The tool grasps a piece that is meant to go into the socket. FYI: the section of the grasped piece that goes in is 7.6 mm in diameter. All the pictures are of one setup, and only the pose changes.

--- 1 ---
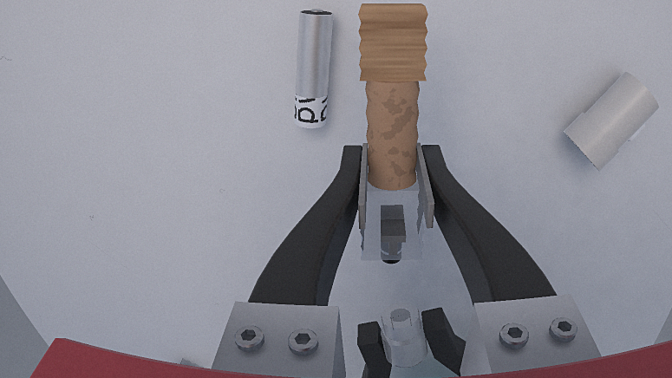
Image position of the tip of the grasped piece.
(391, 257)
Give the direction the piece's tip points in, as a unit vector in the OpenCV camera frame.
[0.01, 0.91, 0.41]

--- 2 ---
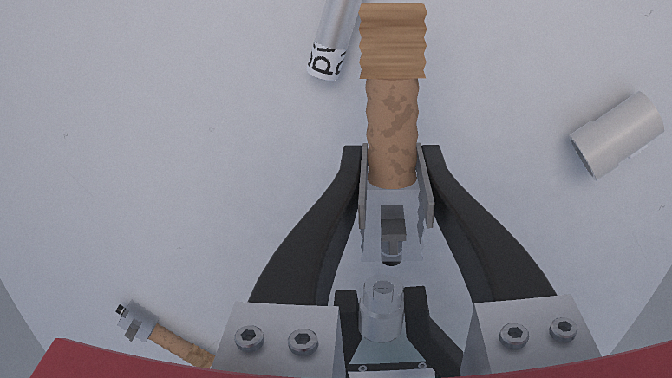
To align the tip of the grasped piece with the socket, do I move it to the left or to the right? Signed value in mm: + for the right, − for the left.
-1.9
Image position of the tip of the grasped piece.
(391, 260)
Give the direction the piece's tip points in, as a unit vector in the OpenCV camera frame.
[0.01, 0.93, 0.37]

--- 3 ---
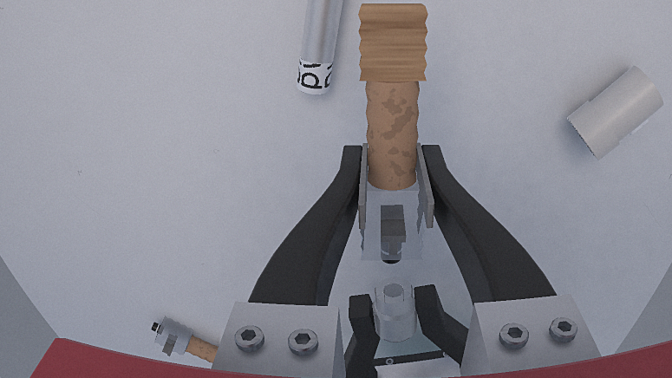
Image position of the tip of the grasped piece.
(391, 257)
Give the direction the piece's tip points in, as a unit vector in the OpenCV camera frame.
[0.01, 0.91, 0.41]

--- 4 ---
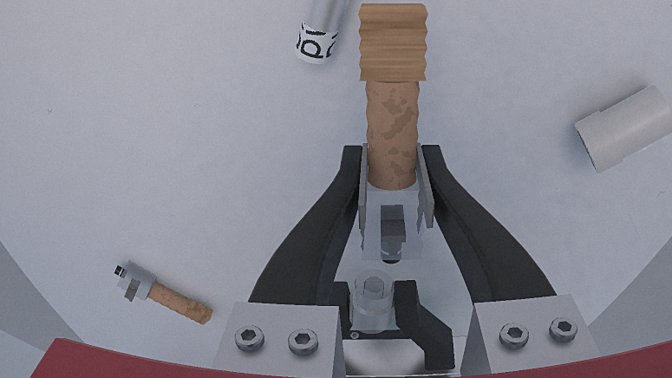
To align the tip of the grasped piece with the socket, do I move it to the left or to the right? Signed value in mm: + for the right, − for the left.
-4.9
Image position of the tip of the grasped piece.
(391, 257)
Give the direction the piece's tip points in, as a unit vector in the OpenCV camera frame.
[0.01, 0.91, 0.41]

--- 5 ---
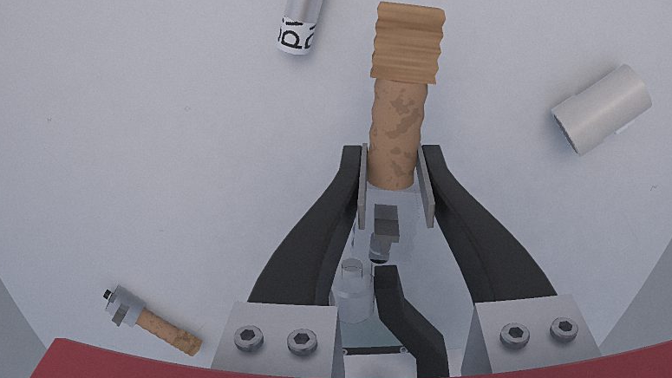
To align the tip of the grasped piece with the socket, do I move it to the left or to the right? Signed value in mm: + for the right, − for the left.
-9.7
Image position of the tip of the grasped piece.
(378, 257)
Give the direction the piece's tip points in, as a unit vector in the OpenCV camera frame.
[-0.10, 0.91, 0.40]

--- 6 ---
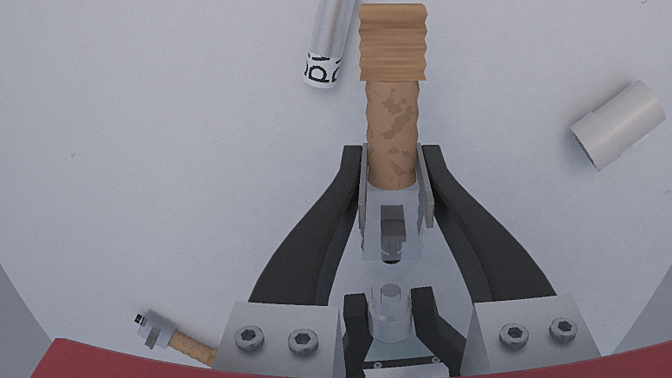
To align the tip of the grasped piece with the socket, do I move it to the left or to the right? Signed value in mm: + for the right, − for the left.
0.0
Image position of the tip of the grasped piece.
(391, 257)
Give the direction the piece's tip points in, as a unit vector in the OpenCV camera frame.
[0.01, 0.91, 0.41]
